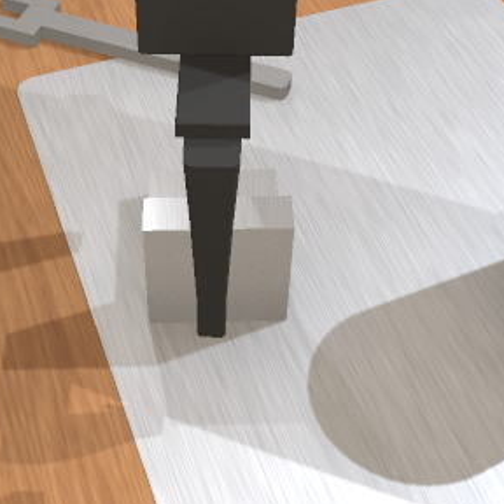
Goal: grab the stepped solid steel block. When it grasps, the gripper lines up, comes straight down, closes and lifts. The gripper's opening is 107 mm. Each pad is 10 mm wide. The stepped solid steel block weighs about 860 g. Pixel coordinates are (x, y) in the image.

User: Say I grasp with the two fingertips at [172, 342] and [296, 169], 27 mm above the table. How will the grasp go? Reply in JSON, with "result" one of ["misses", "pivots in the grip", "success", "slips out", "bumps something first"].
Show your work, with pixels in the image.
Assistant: Way in: clear.
The fingers overlap it by 33 mm from their tips.
Width at the pads: 25 mm
Once gripped, the pads press on it about 25° from head-on.
Weight: about 860 g
Center of mass: [215, 245], 18 mm horizontally from the middle of where it's gripped
That's more twist than the pads can resist.
Answer: {"result": "pivots in the grip"}
